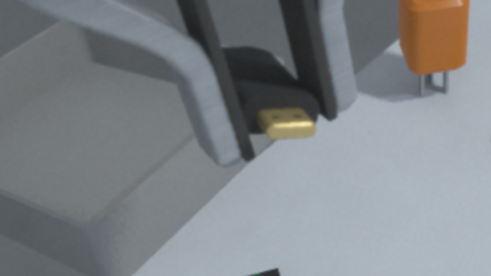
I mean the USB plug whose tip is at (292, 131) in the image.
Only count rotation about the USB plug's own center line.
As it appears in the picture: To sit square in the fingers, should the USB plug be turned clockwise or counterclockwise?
counterclockwise
